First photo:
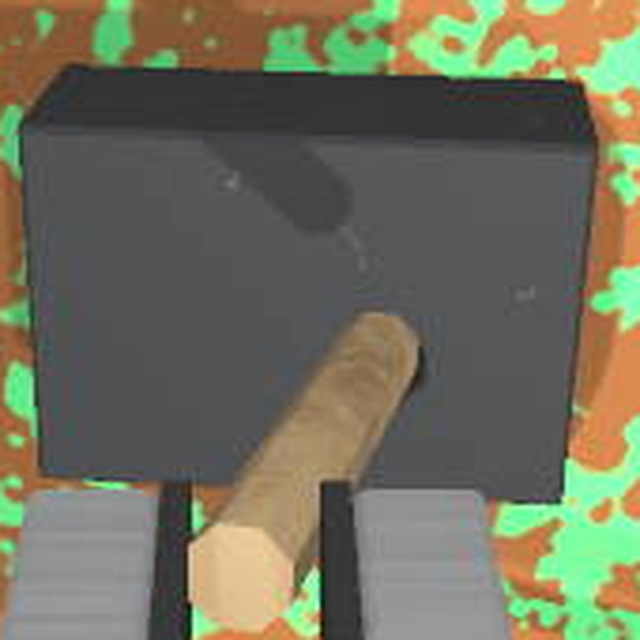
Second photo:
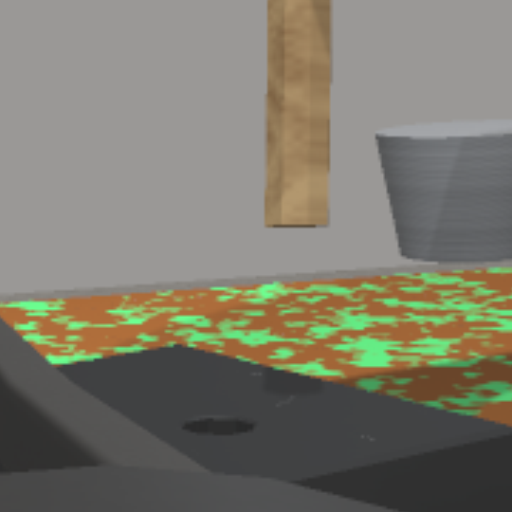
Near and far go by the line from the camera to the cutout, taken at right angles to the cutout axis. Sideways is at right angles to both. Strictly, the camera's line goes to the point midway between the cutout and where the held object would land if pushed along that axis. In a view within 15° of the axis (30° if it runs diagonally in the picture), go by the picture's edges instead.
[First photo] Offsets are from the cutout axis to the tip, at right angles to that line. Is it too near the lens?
Yes

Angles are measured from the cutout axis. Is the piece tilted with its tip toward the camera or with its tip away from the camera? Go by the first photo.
It's tilted 8° with its tip away from the camera.

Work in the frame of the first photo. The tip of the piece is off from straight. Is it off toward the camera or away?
away

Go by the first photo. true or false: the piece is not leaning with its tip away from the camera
false

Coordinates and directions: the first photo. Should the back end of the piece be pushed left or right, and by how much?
Right, 8°

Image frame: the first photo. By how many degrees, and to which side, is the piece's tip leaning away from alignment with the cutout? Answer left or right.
8 degrees, right
